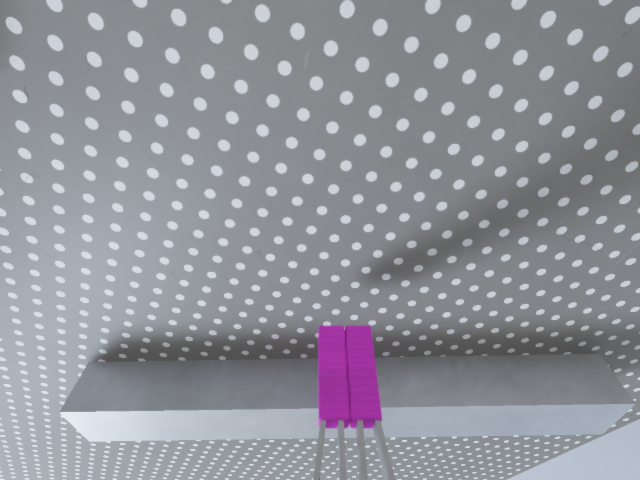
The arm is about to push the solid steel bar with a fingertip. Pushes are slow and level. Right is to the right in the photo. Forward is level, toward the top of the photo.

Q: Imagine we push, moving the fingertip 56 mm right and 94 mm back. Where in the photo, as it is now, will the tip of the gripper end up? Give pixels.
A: (436, 435)

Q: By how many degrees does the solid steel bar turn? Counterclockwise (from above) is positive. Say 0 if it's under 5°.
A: -22

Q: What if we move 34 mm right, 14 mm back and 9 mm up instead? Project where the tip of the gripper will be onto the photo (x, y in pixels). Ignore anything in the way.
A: (429, 372)
